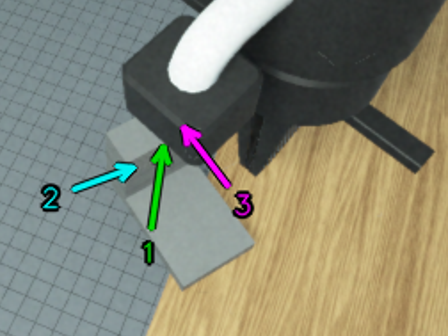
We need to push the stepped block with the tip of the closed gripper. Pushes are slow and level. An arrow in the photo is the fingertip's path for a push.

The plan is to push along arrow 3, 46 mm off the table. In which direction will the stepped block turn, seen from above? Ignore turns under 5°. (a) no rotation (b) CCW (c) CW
b
